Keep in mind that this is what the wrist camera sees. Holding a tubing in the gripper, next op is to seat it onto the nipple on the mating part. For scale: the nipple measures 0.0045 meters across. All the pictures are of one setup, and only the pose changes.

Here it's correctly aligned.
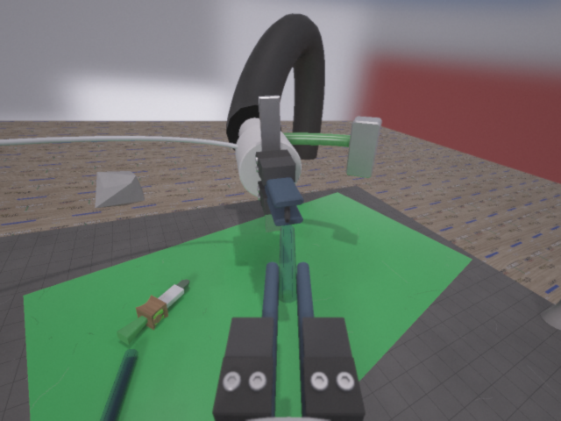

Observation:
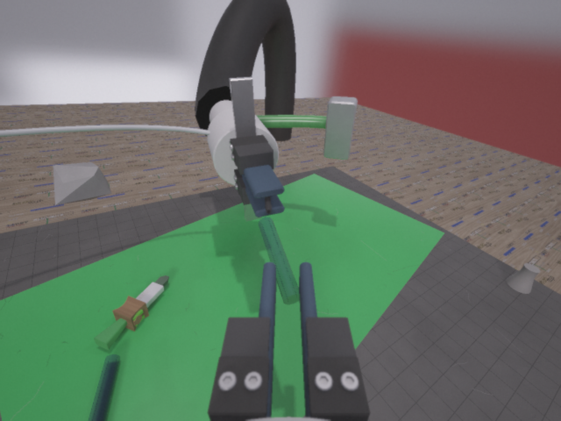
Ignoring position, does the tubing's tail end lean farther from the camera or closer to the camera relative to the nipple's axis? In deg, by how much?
8.5 degrees farther
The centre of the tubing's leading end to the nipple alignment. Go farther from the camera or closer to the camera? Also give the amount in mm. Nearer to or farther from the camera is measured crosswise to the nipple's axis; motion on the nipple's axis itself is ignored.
0.0 mm
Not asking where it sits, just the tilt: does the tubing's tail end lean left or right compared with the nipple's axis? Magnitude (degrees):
11.5 degrees right
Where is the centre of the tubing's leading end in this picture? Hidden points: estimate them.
(265,222)
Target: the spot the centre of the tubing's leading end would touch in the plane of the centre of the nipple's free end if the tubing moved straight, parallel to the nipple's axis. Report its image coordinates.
(264,212)

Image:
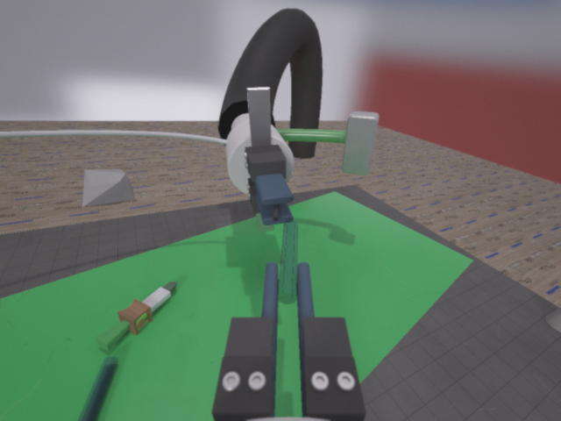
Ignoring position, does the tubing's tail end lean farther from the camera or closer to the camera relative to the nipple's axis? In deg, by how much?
5.7 degrees farther
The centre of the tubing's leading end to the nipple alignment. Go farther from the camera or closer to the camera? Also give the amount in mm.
4.0 mm closer
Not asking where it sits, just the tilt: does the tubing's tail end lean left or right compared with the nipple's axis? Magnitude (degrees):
2.7 degrees left
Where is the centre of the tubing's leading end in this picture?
(290,225)
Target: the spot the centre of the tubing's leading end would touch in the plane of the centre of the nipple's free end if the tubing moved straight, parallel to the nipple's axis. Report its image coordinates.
(290,224)

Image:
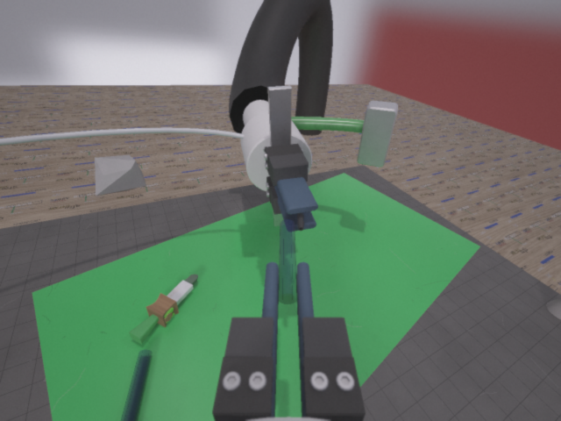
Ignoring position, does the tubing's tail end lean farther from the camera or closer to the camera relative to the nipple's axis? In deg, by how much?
0.0 degrees
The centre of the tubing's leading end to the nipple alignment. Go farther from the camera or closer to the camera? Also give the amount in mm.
4.5 mm farther
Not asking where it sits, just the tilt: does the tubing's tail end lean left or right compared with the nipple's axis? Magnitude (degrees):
0.0 degrees
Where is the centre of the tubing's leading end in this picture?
(287,224)
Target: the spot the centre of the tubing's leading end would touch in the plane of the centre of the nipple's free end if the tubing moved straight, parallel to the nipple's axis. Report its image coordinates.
(287,224)

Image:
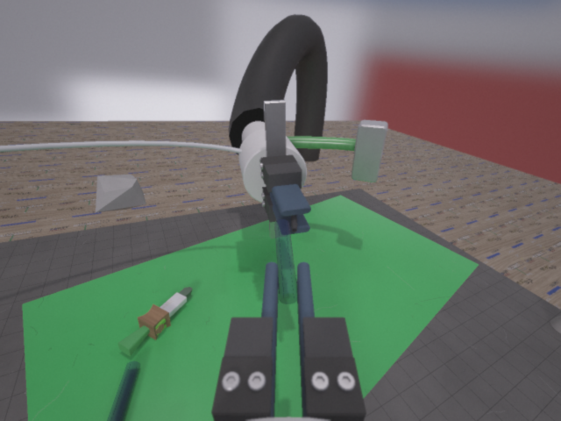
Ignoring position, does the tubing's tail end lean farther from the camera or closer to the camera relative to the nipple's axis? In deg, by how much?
6.8 degrees farther
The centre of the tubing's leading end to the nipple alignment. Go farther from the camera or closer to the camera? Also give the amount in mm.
6.6 mm farther
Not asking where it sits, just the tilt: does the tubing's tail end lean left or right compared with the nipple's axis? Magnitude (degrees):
4.3 degrees right
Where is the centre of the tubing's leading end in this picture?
(281,224)
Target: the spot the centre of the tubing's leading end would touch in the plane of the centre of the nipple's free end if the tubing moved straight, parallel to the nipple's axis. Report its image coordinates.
(282,222)

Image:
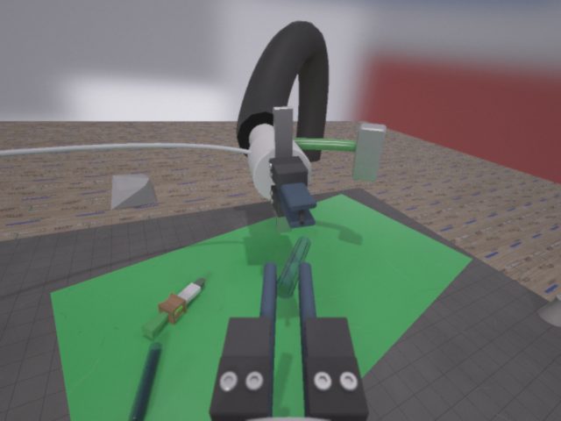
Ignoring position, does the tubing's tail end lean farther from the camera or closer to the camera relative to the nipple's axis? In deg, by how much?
14.8 degrees closer
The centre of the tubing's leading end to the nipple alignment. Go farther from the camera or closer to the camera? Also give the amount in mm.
1.8 mm farther
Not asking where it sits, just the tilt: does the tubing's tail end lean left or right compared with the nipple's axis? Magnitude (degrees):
12.4 degrees left
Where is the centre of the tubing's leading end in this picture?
(303,242)
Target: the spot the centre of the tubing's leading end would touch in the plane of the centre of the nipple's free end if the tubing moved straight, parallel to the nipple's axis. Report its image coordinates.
(302,221)
